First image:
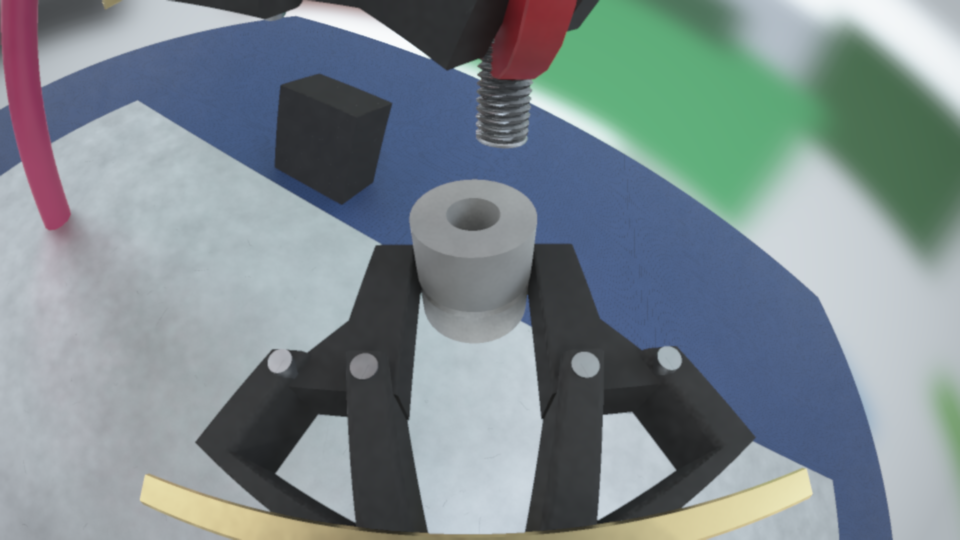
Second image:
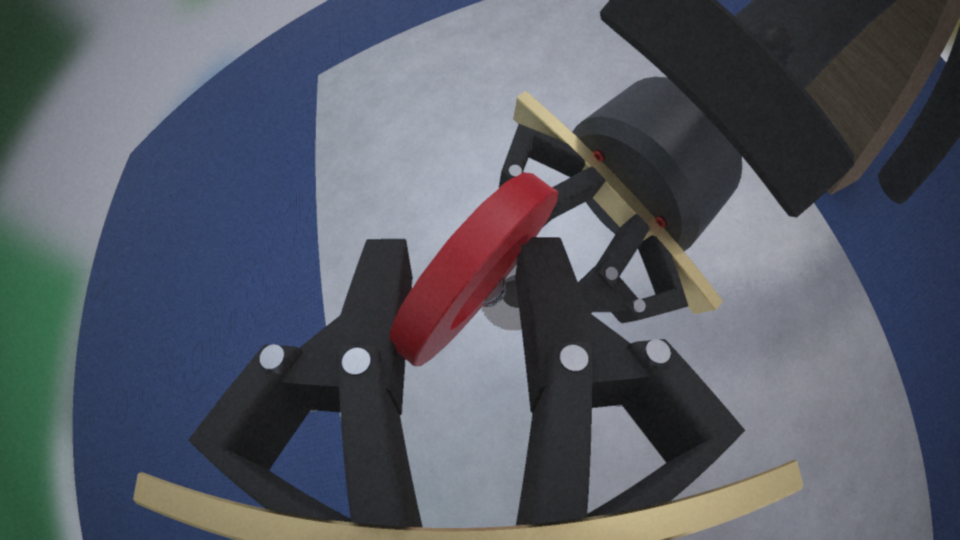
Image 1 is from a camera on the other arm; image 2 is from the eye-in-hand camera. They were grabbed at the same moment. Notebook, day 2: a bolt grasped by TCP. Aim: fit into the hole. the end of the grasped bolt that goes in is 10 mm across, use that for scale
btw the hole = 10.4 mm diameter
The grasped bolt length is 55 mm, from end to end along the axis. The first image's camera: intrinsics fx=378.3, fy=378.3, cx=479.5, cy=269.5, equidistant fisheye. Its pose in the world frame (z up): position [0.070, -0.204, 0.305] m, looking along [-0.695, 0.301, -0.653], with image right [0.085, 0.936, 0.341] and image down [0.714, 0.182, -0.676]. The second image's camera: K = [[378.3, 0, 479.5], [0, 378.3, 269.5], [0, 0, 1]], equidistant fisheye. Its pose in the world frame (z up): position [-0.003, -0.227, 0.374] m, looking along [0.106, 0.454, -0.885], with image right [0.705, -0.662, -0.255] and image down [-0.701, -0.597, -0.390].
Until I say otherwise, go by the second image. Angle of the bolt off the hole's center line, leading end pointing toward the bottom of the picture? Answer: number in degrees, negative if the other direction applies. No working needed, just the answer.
-1
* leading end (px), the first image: (501, 138)
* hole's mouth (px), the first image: (473, 213)
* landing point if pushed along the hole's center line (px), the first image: (499, 191)
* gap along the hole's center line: 12.1 mm
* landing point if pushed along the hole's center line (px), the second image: (487, 293)
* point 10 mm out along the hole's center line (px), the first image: (472, 168)
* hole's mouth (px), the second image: (517, 291)
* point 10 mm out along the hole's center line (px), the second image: (520, 287)
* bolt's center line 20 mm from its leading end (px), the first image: (507, 33)
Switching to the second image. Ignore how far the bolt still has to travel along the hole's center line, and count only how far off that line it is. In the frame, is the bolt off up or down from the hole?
down
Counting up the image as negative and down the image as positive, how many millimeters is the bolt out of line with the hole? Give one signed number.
+0.8 mm
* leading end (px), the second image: (487, 289)
